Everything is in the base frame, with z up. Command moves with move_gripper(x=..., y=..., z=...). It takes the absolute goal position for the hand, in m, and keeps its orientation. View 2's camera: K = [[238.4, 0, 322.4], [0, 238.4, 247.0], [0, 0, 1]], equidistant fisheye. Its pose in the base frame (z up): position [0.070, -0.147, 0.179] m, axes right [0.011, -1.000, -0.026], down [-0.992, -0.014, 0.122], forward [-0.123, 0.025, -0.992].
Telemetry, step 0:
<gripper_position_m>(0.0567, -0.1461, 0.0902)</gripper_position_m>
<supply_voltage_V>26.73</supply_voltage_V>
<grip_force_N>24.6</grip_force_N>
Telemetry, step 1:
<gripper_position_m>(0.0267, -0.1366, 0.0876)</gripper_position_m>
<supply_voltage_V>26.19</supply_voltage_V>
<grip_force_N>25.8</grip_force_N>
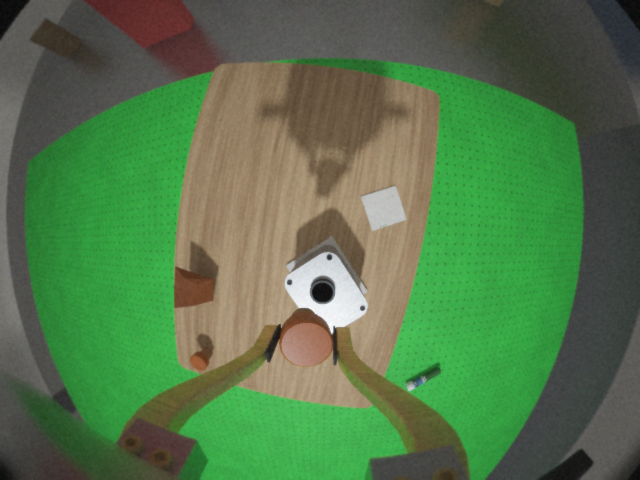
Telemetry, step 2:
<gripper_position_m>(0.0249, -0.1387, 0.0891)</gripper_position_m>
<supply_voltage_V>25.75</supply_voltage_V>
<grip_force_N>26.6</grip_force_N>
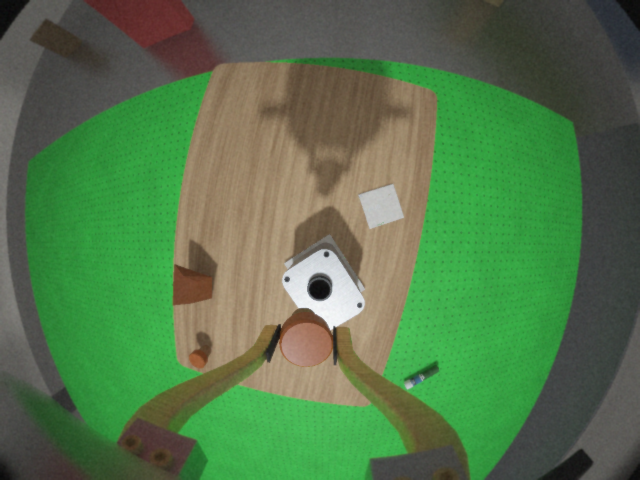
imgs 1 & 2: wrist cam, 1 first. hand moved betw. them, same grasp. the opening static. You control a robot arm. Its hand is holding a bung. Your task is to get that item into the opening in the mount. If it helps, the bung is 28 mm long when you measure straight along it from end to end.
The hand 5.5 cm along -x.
move_gripper(x=-0.0301, y=-0.1387, z=0.0891)
